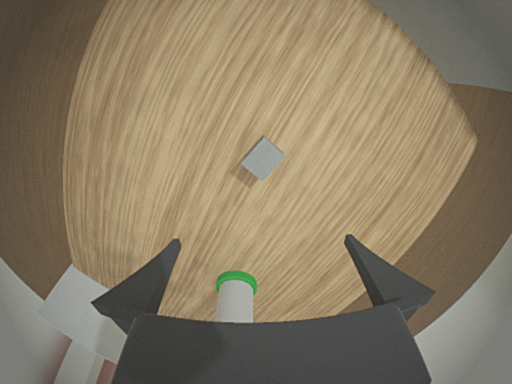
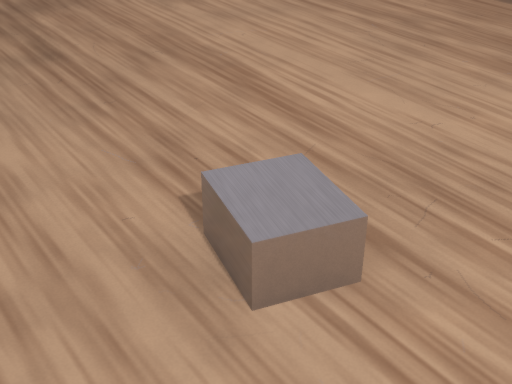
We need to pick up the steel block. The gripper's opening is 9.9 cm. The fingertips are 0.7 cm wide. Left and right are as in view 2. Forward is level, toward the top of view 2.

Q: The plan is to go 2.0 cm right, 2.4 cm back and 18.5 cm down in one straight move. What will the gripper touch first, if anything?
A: Nothing
